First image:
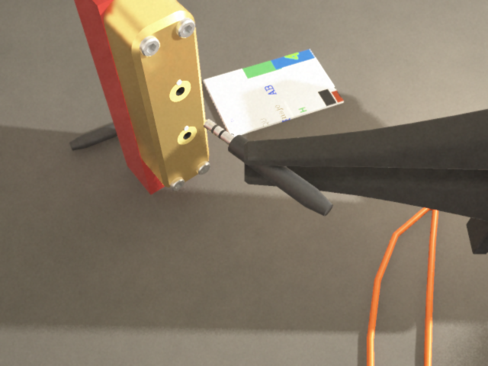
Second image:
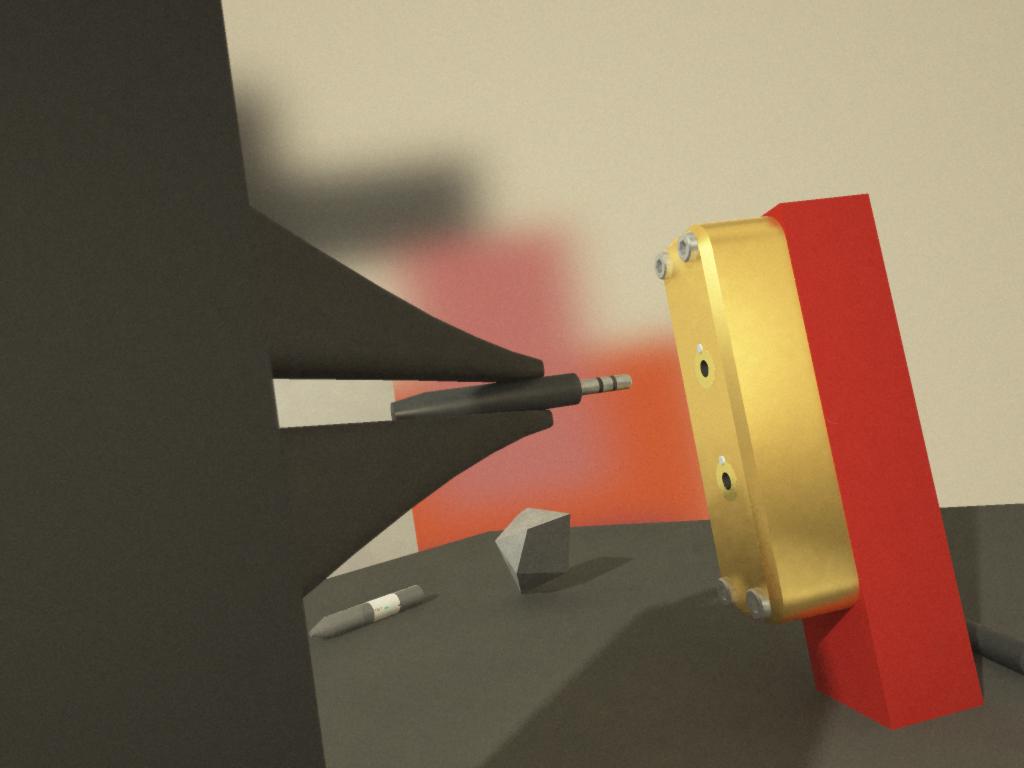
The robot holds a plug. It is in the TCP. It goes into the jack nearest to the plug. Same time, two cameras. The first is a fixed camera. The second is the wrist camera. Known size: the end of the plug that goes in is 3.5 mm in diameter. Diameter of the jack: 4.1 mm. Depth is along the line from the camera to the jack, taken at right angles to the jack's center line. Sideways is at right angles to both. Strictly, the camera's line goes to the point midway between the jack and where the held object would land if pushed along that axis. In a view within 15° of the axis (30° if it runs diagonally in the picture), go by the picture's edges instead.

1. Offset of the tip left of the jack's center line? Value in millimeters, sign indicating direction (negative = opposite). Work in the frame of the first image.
1.1
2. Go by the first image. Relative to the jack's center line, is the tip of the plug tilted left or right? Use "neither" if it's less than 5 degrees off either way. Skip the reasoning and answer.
Left
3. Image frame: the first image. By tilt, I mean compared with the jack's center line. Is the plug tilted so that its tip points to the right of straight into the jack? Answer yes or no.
no
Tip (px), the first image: (206,122)
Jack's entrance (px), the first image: (180,91)
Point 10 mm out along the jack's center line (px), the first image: (195,107)
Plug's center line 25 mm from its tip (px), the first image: (258,160)
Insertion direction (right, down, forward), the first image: [-0.61, -0.65, 0.45]
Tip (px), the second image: (629,381)
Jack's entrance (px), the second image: (704,368)
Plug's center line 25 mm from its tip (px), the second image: (528,395)
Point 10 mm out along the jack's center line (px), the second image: (664,374)
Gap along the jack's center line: 18.2 mm
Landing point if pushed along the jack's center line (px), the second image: (702,369)
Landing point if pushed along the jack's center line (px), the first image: (177,92)
